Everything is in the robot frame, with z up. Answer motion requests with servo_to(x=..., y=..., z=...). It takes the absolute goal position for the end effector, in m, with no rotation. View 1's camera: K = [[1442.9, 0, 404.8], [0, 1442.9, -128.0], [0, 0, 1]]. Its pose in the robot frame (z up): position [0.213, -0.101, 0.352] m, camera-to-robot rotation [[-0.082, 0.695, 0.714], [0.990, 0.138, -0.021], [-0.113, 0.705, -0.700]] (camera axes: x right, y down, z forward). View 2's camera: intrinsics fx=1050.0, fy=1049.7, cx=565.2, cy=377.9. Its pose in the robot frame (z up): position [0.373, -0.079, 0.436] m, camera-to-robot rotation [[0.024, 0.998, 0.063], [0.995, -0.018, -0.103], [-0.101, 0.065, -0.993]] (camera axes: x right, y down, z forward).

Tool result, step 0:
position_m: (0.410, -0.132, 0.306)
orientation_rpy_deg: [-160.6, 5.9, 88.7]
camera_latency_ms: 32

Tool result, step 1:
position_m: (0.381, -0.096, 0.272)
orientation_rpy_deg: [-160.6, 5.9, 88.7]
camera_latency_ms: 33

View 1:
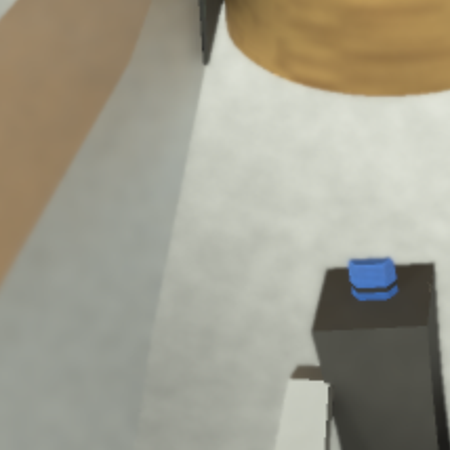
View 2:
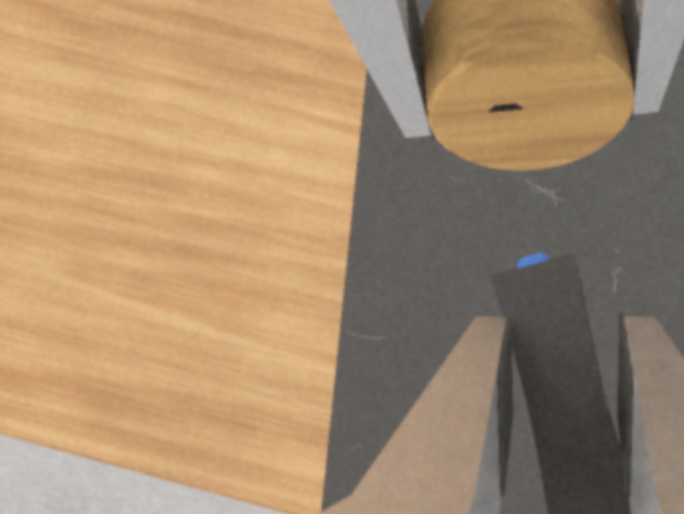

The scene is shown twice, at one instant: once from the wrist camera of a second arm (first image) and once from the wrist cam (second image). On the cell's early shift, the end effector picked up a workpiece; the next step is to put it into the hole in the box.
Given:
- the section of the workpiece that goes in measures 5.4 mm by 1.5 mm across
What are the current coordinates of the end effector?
(0.381, -0.096, 0.272)
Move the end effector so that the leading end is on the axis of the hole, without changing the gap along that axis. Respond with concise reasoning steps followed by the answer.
Now at (0.381, -0.096, 0.272)
Move by (0.000, -0.002, 0.000)
x: 0.381 + 0.000 = 0.381
y: -0.096 - 0.002 = -0.098
z: 0.272 + 0.000 = 0.272
=> servo_to(x=0.381, y=-0.098, z=0.272)
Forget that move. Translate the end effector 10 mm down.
servo_to(x=0.381, y=-0.096, z=0.262)
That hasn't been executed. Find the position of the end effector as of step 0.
(0.410, -0.132, 0.306)
